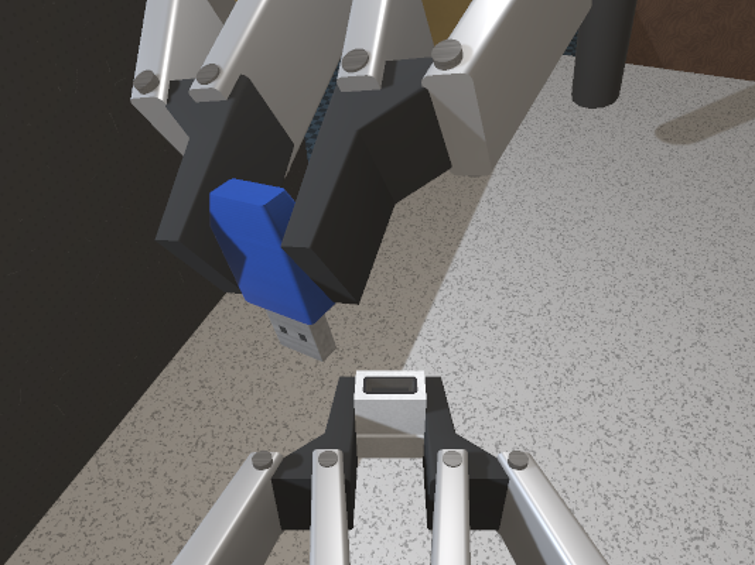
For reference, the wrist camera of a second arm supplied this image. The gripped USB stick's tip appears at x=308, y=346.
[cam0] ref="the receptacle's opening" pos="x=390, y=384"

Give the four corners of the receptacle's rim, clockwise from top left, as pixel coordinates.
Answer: x=366, y=378, x=413, y=378, x=414, y=391, x=366, y=391

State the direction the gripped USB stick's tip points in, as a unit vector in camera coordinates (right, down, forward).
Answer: [0.18, 0.73, 0.66]

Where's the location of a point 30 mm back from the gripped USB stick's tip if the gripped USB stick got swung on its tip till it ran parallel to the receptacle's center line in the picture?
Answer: x=292, y=210

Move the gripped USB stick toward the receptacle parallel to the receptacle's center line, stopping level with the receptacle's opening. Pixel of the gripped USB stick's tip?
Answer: x=319, y=434

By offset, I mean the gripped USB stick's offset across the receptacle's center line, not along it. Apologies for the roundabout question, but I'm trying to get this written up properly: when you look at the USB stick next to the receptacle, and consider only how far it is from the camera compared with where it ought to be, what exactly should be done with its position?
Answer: Move it farther from the camera

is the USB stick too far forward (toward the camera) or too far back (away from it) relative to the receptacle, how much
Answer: too far forward, 15.2 mm

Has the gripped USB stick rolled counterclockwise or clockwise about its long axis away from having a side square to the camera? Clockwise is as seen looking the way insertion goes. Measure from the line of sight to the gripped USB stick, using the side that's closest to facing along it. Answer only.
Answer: Counterclockwise

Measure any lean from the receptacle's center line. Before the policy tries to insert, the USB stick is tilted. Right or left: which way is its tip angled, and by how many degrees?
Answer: Right, 10.8 degrees

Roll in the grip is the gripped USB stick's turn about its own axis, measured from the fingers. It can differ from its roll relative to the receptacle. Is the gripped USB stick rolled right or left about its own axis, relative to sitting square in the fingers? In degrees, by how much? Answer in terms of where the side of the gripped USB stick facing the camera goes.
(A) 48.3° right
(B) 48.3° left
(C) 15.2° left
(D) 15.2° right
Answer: C

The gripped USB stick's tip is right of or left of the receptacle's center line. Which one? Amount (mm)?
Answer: Left, 18.1 mm

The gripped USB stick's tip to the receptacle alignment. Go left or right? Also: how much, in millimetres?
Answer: Right, 18.1 mm

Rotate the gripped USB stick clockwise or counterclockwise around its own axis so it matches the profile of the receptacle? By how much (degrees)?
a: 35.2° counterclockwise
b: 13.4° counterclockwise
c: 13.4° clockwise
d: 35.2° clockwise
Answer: a

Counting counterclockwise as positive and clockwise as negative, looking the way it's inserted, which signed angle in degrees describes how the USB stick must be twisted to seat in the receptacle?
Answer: 35.2°

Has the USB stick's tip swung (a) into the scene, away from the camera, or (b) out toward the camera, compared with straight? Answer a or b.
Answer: a

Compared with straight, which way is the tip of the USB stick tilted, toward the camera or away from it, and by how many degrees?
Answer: Away from the camera, 3.9°

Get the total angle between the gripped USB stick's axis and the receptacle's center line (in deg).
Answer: 11.4°
